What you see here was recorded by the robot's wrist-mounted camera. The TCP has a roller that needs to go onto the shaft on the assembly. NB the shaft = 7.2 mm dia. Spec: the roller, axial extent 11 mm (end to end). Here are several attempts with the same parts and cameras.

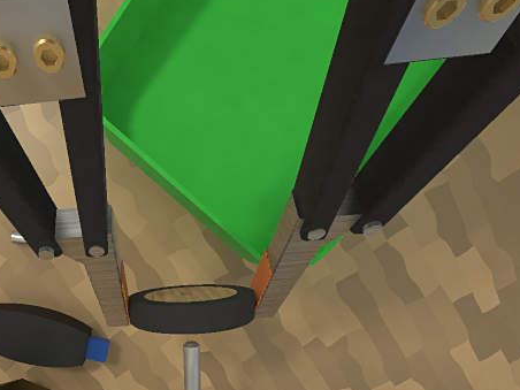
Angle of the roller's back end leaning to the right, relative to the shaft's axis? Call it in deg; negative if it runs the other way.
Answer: 0
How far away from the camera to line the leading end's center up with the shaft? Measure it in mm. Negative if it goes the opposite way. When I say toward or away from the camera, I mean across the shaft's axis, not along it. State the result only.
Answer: 3
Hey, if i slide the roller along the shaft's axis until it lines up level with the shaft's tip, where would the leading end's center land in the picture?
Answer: (191, 343)

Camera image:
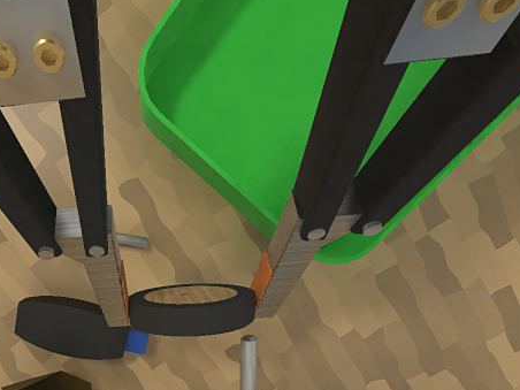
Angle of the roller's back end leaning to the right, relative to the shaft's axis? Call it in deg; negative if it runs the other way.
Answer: 0
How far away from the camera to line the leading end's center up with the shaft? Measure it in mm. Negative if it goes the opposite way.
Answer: 11
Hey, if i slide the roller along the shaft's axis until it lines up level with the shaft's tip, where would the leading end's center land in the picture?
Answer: (191, 343)

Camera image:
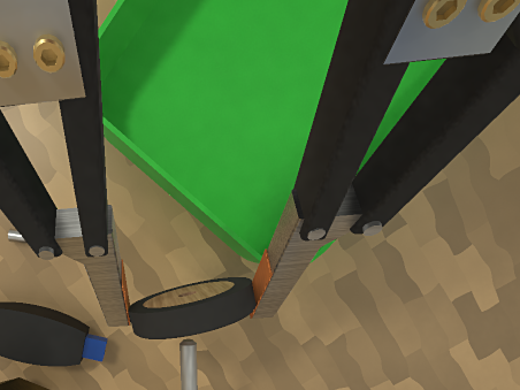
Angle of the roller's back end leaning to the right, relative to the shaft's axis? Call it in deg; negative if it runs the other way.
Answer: -10
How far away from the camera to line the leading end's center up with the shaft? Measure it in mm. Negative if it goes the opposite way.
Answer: 1
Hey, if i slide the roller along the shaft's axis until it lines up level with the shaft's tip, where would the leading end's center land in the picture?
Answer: (193, 341)

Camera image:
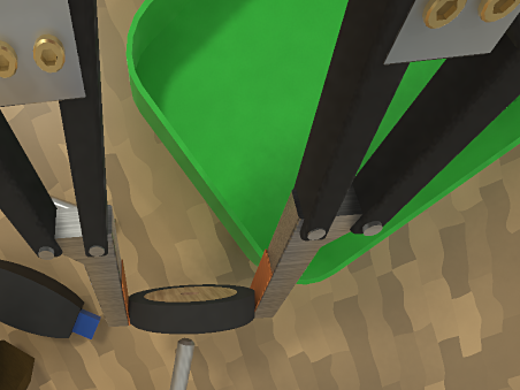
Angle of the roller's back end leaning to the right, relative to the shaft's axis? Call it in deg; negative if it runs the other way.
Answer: -11
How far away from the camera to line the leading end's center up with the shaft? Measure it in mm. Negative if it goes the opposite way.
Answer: -2
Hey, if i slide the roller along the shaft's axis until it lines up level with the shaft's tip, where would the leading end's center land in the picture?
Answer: (186, 338)

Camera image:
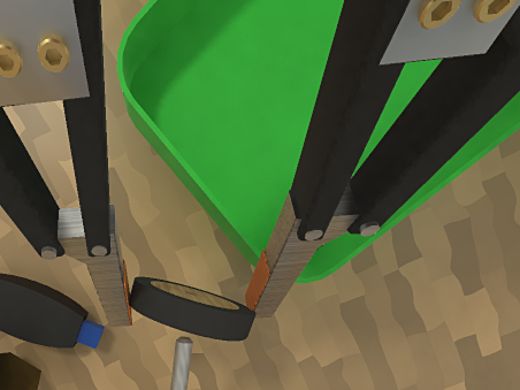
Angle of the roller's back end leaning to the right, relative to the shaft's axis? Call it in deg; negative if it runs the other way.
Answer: 11
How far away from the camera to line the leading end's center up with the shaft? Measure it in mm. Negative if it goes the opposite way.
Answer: -2
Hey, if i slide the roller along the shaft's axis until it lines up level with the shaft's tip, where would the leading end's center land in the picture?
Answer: (184, 336)

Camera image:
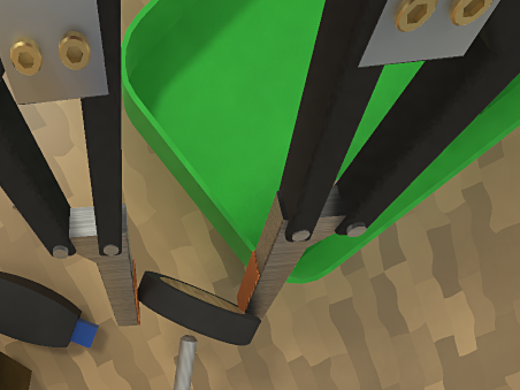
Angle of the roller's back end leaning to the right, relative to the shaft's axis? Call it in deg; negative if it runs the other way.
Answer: 16
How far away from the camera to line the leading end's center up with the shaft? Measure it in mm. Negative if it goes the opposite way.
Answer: -2
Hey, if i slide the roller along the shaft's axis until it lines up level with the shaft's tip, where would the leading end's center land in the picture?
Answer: (188, 335)

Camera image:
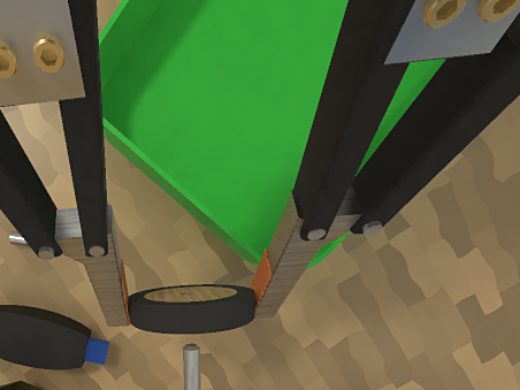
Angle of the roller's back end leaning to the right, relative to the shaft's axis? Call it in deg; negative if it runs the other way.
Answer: 0
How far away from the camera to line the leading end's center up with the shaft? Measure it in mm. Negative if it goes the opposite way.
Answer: 0
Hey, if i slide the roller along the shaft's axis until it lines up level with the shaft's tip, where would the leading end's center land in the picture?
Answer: (191, 345)

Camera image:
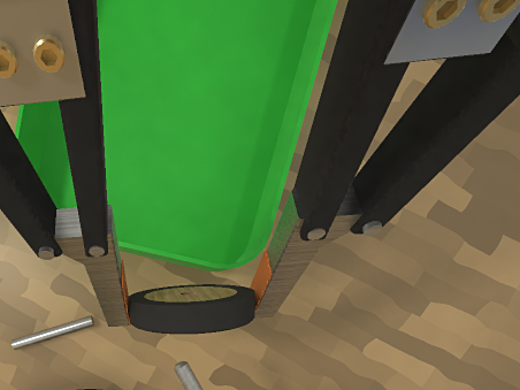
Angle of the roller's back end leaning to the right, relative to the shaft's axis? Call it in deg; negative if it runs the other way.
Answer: 26
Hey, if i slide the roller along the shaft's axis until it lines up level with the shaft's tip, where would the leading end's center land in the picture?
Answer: (209, 353)
